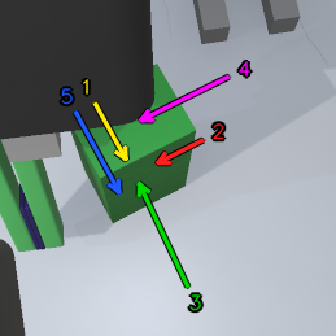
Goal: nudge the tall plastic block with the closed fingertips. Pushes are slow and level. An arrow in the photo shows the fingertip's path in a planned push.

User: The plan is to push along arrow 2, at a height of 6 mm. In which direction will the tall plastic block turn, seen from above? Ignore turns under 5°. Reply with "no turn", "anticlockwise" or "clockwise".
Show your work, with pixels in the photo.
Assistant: The push goes from (202, 140) to (158, 162).
In the photo, it goes mostly left.
The center of mass is at (132, 153). Projected to the push's height, it's at (134, 174).
The push's line passes through the center of mass.
Pushing left, through the center of mass, slides it with almost no turn.
Answer: no turn
